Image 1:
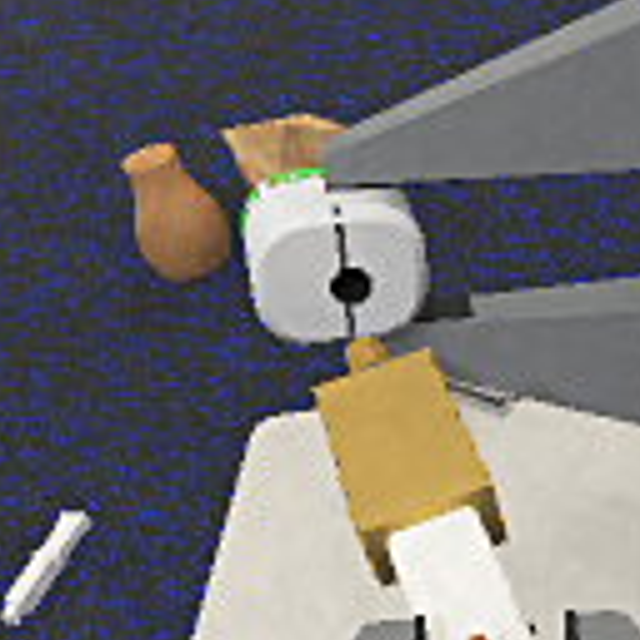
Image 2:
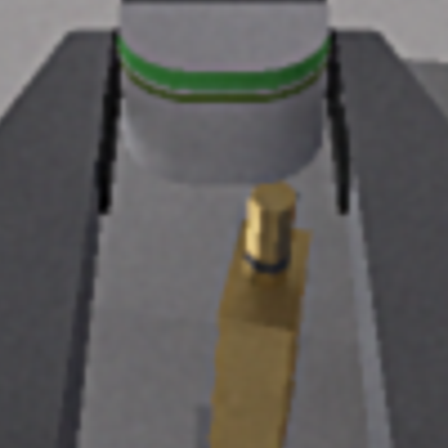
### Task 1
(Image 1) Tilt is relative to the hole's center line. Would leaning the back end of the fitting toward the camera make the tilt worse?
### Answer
Yes
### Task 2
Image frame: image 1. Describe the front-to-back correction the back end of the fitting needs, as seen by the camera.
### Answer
Leaning away from the camera
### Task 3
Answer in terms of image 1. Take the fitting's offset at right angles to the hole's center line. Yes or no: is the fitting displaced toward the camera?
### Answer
No
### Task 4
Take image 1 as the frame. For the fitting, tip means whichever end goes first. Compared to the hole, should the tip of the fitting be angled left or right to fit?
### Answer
Right.
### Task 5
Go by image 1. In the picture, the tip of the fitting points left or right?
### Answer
left
